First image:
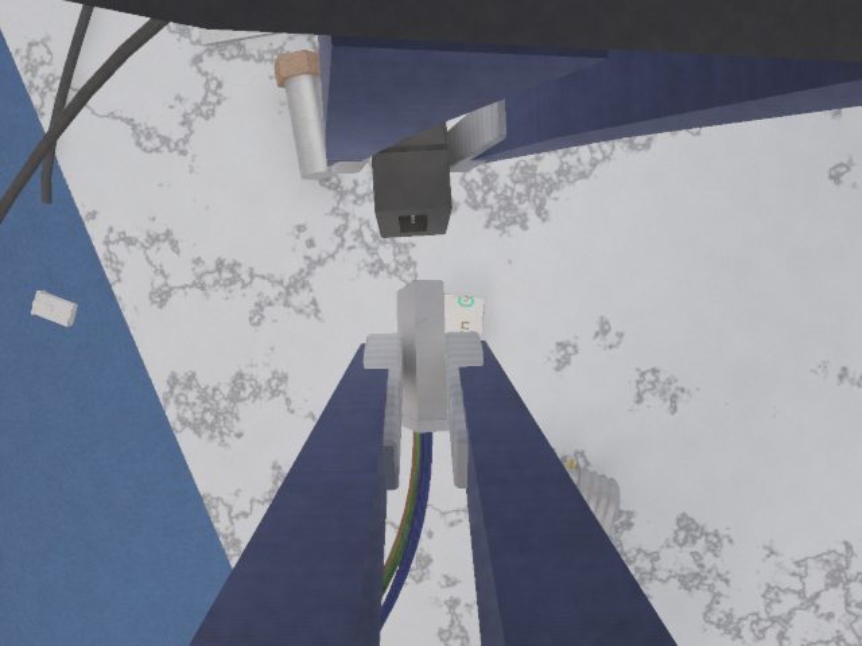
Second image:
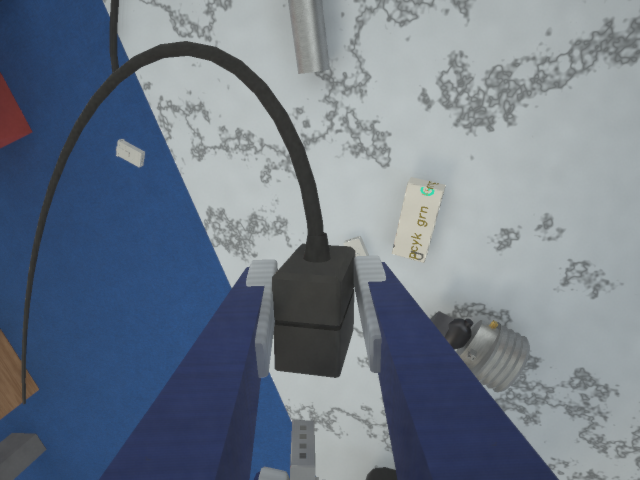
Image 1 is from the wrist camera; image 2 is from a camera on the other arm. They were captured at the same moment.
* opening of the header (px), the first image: [413, 224]
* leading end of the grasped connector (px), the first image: [418, 285]
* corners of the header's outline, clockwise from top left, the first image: [398, 216], [428, 214], [426, 231], [400, 232]
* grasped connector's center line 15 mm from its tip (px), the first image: [420, 364]
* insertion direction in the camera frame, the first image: [-0.06, -1.00, 0.07]
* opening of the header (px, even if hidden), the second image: [317, 347]
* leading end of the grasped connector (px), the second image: [303, 441]
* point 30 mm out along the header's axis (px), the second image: [317, 444]
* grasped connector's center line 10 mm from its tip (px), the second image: [302, 475]
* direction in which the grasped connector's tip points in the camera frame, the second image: [0.04, -0.96, -0.28]
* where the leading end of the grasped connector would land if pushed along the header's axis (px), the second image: [302, 382]
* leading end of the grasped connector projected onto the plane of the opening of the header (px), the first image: [413, 205]
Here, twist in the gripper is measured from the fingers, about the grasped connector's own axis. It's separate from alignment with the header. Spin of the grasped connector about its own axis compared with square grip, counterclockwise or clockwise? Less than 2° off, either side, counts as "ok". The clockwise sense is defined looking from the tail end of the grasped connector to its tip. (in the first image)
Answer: clockwise
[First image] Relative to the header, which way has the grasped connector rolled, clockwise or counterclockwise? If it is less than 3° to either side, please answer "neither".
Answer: clockwise
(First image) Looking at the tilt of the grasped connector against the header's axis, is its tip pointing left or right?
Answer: right
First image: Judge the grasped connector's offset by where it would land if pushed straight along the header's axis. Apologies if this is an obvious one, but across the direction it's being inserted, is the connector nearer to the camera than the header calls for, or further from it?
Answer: nearer
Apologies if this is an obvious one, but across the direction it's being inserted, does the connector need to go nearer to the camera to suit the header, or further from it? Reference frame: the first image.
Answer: further
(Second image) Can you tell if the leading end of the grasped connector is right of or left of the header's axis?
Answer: left
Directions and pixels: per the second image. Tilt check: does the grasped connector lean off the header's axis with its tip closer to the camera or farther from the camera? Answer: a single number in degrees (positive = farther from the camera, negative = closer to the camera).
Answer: -1
